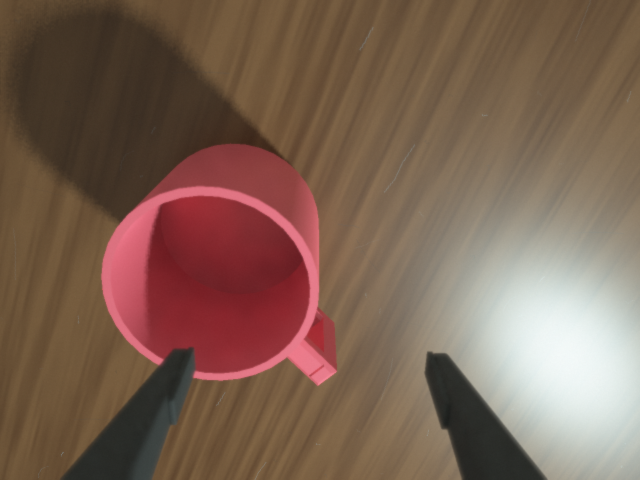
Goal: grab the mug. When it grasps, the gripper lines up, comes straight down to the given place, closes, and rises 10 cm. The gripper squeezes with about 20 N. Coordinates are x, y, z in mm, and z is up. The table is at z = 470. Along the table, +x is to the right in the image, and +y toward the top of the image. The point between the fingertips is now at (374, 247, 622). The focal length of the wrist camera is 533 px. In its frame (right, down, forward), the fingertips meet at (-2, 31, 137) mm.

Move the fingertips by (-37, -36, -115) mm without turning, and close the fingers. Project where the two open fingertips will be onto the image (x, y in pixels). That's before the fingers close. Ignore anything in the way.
(176, 283) and (299, 285)

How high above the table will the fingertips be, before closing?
37 mm

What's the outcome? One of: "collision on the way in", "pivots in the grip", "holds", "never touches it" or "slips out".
collision on the way in

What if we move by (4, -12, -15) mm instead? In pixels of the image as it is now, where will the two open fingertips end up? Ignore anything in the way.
(222, 364) and (425, 367)

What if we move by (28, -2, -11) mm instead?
(306, 342) and (519, 346)

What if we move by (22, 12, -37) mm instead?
(286, 258) and (475, 261)

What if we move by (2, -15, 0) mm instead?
(209, 405) and (430, 409)
